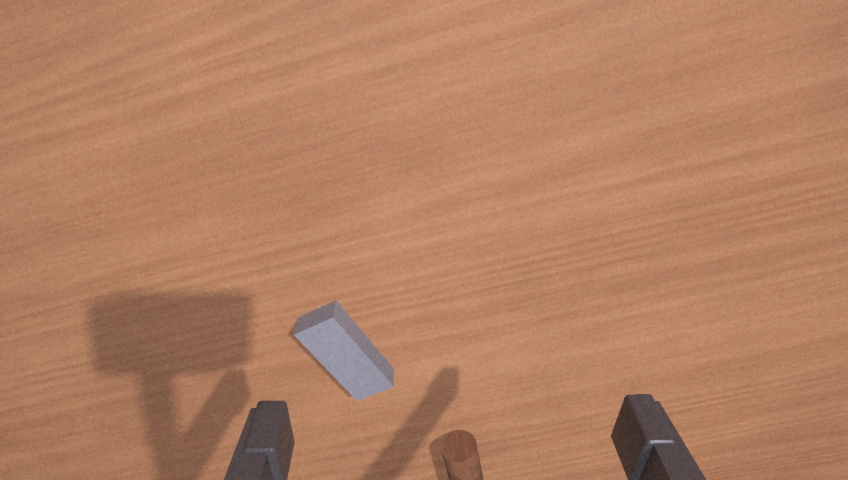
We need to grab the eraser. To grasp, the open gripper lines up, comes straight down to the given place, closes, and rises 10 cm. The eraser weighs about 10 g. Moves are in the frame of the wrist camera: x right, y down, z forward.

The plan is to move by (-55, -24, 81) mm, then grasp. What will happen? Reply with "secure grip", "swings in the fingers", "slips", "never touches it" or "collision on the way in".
slips

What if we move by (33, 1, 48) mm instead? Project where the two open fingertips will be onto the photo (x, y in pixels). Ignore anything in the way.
(413, 377) and (655, 373)

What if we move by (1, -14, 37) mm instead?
(320, 345) and (578, 341)

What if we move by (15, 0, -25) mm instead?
(327, 460) and (719, 452)

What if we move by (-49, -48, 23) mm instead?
(157, 249) and (441, 247)

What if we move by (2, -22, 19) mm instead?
(313, 329) and (600, 326)

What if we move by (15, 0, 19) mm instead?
(354, 400) and (640, 395)

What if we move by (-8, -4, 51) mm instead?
(305, 363) and (545, 360)
